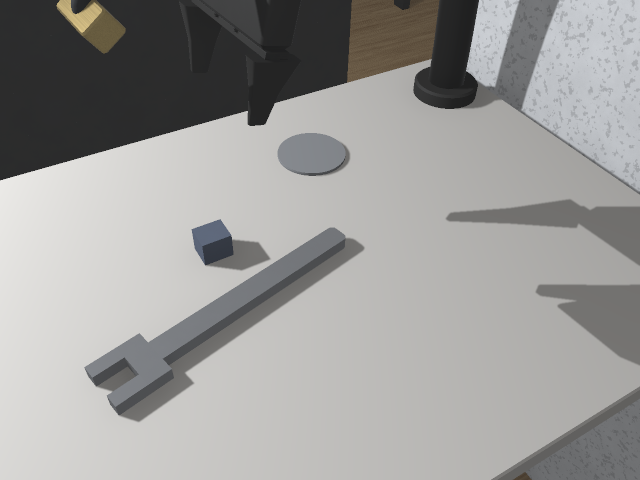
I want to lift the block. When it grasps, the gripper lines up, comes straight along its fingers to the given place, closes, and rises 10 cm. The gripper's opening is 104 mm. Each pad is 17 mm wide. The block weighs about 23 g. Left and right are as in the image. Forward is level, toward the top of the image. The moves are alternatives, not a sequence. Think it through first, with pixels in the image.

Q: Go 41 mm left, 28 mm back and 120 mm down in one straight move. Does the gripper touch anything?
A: Path of the gripper's tip: (226, 97) to (192, 214)
Height above the table: 164 mm to 45 mm
Nothing is in the way.
Answer: No

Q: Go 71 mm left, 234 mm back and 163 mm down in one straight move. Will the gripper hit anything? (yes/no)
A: Path of the gripper's tip: (226, 97) to (125, 419)
Height above the table: 164 mm to 2 mm
After 271 mm, a finger hits the wrench at (119, 345).
Answer: yes

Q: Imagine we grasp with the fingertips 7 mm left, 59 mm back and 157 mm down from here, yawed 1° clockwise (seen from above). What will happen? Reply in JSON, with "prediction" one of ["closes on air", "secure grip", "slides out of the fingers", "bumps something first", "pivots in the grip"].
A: Open fingertips: (202, 233) and (250, 295)
Their height above the table: 7 mm
Way in: a finger hits the wrench at (259, 289).
Answer: {"prediction": "bumps something first"}
